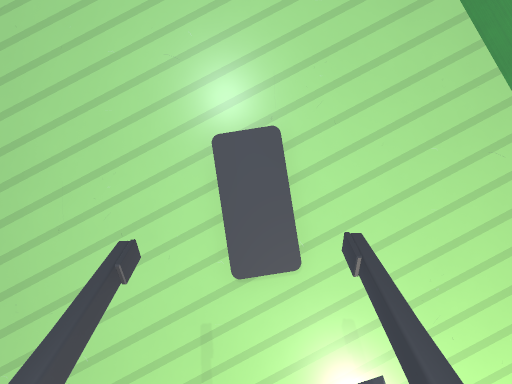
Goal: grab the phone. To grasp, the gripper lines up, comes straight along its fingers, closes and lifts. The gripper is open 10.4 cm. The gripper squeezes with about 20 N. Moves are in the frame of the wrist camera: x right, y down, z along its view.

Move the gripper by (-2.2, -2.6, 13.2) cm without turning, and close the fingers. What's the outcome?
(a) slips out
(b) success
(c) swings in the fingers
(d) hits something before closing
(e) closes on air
d

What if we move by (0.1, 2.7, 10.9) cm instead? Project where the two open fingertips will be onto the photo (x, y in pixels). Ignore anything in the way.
(191, 252) and (304, 248)

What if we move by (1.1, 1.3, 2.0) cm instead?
(171, 262) and (350, 256)

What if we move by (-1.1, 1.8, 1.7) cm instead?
(132, 272) and (313, 266)
